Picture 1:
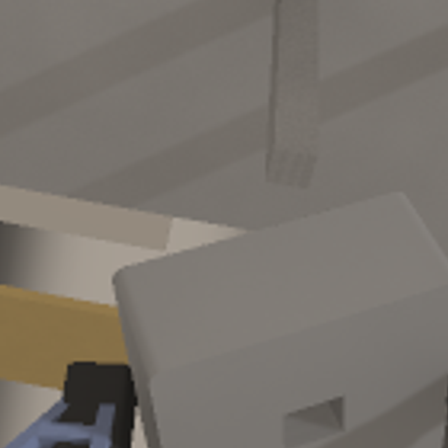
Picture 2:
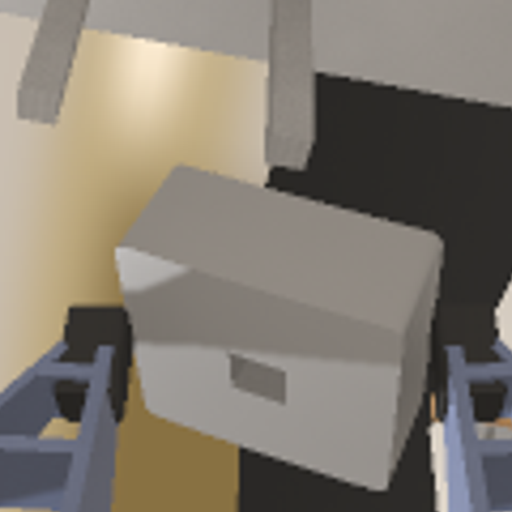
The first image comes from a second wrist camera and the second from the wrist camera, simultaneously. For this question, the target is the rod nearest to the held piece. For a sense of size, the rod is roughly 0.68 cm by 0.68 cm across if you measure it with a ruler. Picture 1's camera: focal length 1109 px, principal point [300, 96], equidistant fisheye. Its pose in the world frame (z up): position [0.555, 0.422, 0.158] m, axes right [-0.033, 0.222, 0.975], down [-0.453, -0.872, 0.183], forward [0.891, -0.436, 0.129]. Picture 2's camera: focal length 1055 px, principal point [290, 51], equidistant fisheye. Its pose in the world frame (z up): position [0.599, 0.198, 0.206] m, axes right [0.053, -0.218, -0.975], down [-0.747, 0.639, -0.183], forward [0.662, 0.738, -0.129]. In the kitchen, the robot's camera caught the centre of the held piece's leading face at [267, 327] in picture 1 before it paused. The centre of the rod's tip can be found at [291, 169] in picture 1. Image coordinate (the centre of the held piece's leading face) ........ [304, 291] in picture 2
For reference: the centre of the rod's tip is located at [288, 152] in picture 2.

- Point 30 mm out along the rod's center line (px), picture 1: [287, 317]
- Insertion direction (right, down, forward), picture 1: [0.01, -0.61, 0.79]
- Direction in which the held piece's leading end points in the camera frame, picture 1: [-0.36, -0.58, 0.73]
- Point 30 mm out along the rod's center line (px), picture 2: [286, 292]
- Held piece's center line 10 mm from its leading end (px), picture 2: [277, 342]
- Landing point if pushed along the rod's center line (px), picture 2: [304, 146]
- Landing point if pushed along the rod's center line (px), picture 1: [274, 175]

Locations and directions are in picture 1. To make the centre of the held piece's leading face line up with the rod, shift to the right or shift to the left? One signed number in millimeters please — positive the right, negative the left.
2.6

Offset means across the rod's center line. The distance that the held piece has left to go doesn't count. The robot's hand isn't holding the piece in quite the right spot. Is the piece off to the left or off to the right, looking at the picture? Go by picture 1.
It's off to the left.

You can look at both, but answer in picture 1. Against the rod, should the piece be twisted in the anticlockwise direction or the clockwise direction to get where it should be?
clockwise

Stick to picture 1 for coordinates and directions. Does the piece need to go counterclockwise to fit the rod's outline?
No

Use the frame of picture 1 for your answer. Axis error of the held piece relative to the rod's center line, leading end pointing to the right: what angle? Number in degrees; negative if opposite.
-21.6

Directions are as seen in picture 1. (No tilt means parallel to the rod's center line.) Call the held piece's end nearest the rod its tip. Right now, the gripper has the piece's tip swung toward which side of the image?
Left

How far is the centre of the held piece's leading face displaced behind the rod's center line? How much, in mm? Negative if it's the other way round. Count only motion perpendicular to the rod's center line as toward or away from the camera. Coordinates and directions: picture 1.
1.4

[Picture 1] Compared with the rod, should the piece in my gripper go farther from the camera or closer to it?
It should go closer to the camera.
